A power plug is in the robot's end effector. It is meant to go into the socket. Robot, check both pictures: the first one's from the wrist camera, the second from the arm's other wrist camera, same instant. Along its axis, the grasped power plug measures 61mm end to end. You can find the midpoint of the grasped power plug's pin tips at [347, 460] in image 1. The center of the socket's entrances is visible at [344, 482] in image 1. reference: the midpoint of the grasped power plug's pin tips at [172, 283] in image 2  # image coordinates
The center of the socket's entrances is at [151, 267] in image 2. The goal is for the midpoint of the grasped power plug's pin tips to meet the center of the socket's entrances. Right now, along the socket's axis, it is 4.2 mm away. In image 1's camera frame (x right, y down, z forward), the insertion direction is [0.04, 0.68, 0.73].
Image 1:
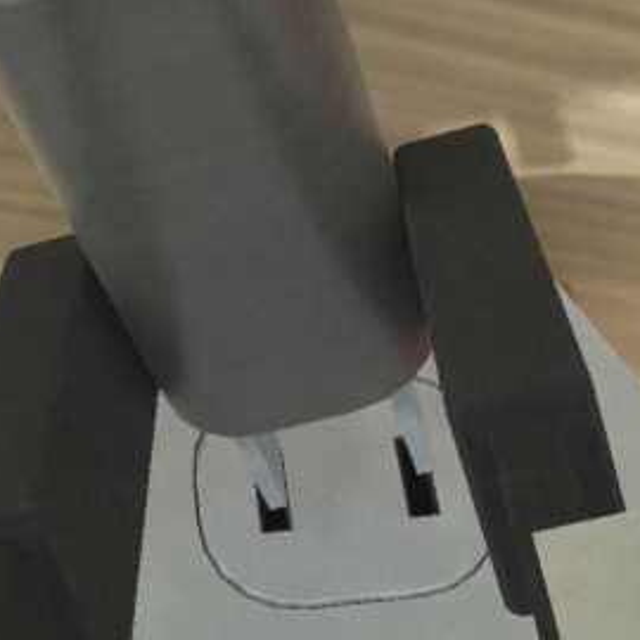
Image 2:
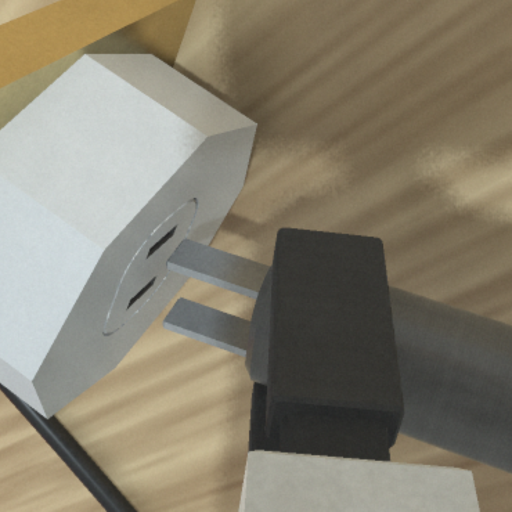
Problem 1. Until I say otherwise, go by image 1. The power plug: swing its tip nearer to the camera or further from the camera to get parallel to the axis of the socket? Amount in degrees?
5 degrees further
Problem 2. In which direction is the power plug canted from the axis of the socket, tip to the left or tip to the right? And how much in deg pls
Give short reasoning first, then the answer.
Tip at [347, 460]
50 mm back along its center line: [159, 21]
If it were straight, that would be at [377, 61]
The difference has a component of 225.6 px to the left
At about 16.42 px/mm, that's 225.6 / 16.42 = 13.7 mm
Its rear end leans asin(13.7 / 50) = 16° that way, so its tip points to the right
So: 16 degrees right
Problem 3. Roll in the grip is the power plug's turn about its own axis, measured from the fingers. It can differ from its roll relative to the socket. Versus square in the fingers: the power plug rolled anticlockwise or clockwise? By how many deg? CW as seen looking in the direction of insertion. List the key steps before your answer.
Across its tip, its midline runs from [267, 479] to [429, 440]
Square in the fingers, that would run from [267, 479] to [429, 440]
So it's rolled about 0°
So: 0 degrees
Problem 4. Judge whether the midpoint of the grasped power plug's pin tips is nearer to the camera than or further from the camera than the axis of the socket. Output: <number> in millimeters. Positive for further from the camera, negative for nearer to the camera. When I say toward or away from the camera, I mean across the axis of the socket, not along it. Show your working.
Image 1: tip at [347, 460], socket at [344, 482]
Image 2: tip at [172, 283], socket at [151, 267]
Let g be the gap along the axis, d the offset away from image 1's camera, and s the offset to the right in image 1
s ≈ 0.2 mm
In image 1 it looks 1.9 mm out along the axis: 0.44 g + 0.9 d = 1.9
In image 2 it looks 4.1 mm out along the axis: 0.97 g + 0.19 d + 0.14 s = 4.1
Solving: g = 4.2 mm, d = 0.1 mm
So: 0.1
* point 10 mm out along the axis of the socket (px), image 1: [348, 426]
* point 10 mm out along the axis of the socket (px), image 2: [201, 303]
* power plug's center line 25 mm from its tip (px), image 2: [319, 333]
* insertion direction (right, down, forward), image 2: [-0.82, -0.55, 0.16]
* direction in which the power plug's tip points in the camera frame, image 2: [-0.94, -0.28, 0.19]
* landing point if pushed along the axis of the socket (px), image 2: [151, 268]
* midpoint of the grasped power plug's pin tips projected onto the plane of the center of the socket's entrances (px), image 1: [346, 482]
